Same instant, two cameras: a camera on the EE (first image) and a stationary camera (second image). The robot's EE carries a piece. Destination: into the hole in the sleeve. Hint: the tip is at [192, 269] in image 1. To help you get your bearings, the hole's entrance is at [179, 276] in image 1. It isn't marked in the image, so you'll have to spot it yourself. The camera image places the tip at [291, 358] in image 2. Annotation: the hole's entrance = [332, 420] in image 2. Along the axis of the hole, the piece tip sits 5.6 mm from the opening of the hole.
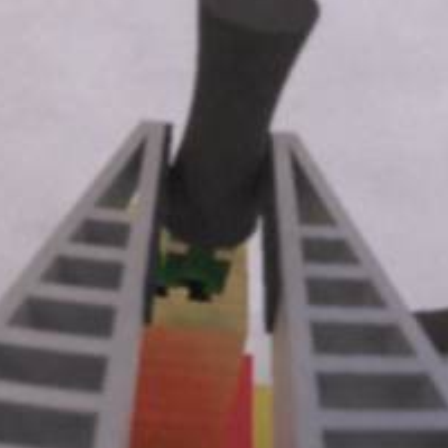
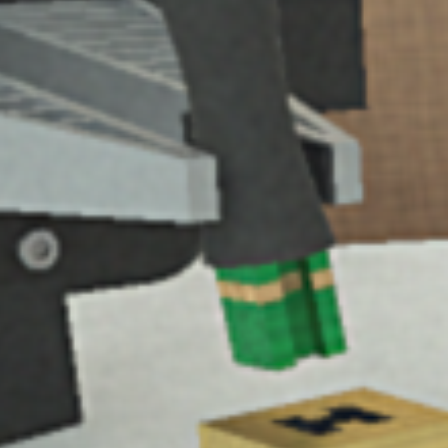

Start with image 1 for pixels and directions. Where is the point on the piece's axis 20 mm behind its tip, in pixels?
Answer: [222, 149]

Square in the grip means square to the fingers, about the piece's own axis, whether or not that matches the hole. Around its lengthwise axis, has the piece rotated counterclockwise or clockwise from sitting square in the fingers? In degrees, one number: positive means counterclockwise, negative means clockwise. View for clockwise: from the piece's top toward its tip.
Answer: 0

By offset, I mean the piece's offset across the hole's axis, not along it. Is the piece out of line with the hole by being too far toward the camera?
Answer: Yes

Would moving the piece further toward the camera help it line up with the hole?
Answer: No

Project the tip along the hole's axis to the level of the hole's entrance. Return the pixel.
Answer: [187, 300]

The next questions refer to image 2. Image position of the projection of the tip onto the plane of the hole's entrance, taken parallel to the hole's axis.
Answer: [297, 415]

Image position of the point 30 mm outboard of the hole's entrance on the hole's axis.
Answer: [299, 107]

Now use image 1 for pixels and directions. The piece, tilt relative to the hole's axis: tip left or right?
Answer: left

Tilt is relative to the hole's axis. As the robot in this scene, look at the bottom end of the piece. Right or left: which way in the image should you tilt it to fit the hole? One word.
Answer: right

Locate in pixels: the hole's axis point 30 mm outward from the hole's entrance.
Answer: [205, 88]

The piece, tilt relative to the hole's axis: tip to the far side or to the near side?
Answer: far side

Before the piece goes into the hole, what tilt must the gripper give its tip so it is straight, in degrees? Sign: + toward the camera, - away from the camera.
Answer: +3°

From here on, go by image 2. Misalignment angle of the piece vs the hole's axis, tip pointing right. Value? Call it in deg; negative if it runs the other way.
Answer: 5
